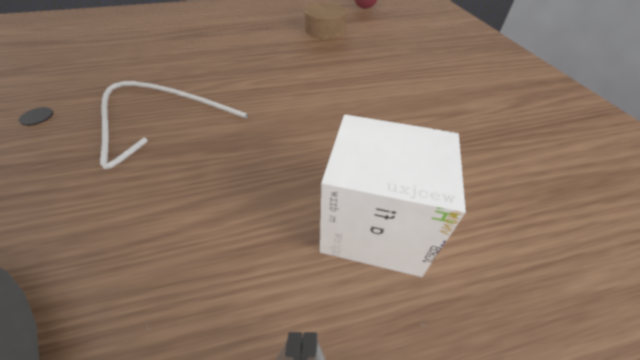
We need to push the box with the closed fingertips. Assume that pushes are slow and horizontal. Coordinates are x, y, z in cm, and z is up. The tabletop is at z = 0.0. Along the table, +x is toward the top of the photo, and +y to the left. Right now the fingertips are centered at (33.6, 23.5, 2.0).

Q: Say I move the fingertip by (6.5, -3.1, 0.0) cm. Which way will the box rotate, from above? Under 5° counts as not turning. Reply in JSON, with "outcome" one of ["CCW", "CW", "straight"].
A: {"outcome": "CW"}
